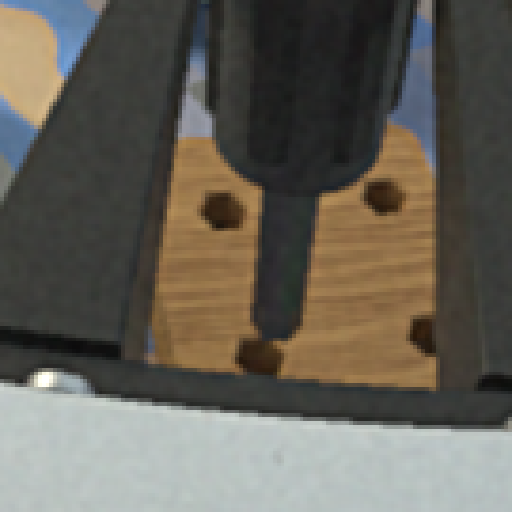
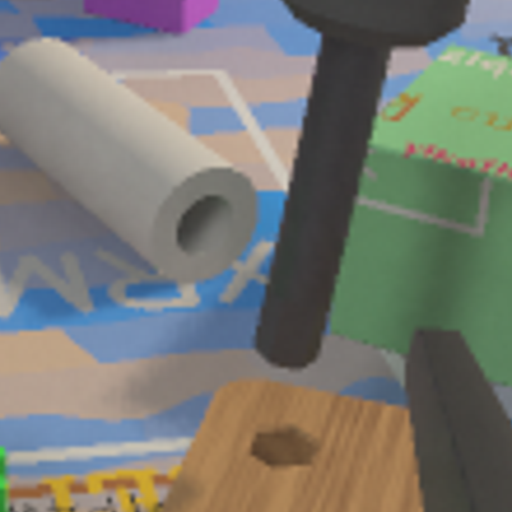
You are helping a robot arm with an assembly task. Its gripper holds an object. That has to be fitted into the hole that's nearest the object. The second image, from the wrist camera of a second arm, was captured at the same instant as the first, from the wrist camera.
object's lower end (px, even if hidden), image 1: x=276, y=324
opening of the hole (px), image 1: x=260, y=357
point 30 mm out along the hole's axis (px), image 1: x=292, y=273
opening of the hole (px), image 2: x=282, y=445
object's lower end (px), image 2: x=284, y=356
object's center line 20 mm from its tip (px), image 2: x=316, y=219
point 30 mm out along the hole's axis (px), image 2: x=300, y=250
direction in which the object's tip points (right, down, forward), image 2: [-0.17, 0.91, 0.37]
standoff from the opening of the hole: 14.0 mm
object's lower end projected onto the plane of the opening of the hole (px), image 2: x=276, y=444
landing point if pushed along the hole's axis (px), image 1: x=261, y=361

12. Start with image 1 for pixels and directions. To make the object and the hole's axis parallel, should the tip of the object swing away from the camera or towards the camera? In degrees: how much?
2° away

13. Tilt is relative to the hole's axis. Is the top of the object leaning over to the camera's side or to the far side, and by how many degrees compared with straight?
To the far side, 2 degrees.

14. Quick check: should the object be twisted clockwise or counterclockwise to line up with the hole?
counterclockwise

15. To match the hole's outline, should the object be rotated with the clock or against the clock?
against

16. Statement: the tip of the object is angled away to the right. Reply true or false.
true
